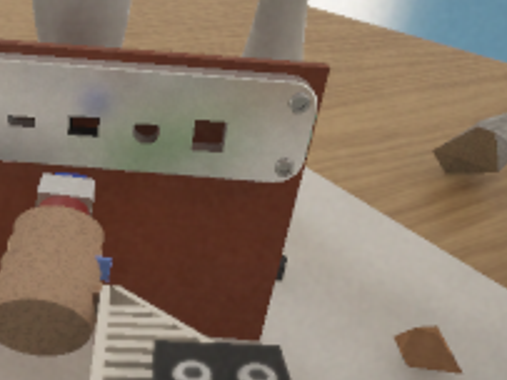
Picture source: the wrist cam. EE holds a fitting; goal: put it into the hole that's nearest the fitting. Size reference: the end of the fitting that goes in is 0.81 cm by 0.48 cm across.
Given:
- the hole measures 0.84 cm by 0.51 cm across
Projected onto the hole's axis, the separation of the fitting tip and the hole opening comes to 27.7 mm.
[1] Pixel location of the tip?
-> (70, 180)
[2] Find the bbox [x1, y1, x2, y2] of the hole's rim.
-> [69, 116, 98, 136]
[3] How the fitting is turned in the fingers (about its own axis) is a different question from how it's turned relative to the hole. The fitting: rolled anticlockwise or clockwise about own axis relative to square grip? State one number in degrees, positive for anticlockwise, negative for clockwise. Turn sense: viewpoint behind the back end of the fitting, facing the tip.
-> -5.4
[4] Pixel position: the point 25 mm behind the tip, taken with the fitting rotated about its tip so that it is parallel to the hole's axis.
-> (55, 230)
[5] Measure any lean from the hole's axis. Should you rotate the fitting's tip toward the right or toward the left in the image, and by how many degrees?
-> Toward the right, 1.7°
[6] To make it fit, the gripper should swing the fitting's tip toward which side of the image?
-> Right
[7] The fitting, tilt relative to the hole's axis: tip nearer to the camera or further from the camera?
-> Further
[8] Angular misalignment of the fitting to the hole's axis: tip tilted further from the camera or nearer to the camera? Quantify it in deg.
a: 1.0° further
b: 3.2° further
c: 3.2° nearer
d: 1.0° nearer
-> b
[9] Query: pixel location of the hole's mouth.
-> (83, 126)
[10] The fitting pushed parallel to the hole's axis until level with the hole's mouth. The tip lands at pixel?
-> (83, 139)
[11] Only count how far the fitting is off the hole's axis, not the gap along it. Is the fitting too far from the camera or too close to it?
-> Too far from the camera, by 3.7 mm.
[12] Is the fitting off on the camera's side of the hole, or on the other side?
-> the other side
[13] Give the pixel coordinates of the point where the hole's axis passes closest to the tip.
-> (70, 166)
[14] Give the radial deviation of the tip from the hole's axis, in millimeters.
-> 3.9
